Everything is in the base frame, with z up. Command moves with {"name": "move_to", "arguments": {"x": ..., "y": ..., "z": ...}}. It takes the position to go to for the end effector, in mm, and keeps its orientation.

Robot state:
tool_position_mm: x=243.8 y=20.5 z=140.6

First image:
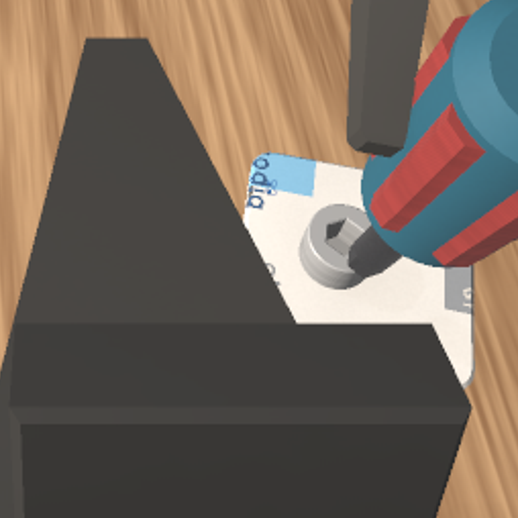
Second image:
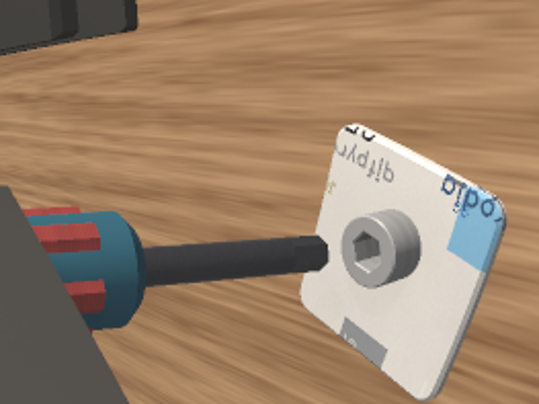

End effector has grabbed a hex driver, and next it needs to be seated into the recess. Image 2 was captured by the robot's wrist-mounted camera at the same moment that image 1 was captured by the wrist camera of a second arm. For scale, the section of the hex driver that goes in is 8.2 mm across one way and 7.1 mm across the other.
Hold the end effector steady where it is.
{"name": "move_to", "arguments": {"x": 243.8, "y": 20.5, "z": 140.6}}
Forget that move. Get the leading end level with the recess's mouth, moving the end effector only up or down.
{"name": "move_to", "arguments": {"x": 243.8, "y": 20.5, "z": 133.8}}
